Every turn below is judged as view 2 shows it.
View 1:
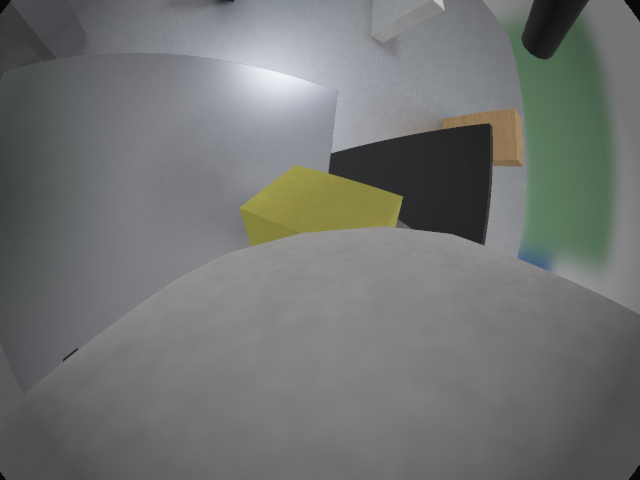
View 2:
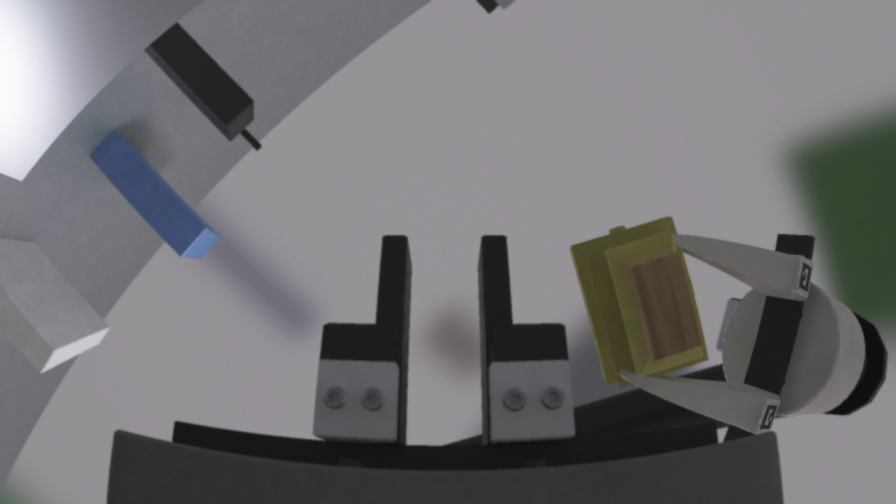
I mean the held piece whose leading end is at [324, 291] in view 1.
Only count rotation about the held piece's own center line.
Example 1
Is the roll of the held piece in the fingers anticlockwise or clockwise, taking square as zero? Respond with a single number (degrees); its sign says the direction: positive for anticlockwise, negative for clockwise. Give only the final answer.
+31
